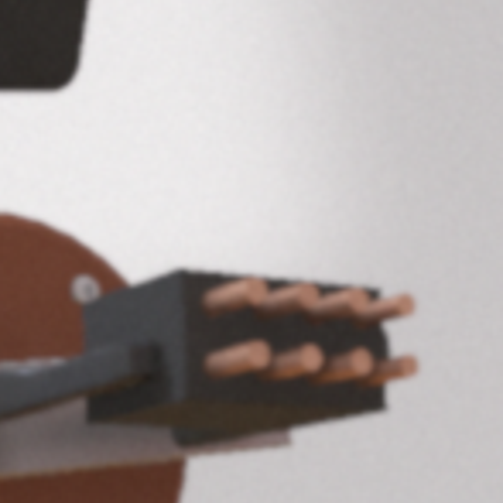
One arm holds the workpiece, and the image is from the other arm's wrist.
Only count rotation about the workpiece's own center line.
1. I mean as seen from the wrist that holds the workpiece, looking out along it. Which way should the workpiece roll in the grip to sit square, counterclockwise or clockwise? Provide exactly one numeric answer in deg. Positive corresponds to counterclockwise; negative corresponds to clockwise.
-7
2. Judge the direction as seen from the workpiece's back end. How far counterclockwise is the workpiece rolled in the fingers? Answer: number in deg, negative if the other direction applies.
7
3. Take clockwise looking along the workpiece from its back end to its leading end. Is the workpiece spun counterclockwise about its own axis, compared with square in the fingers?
yes
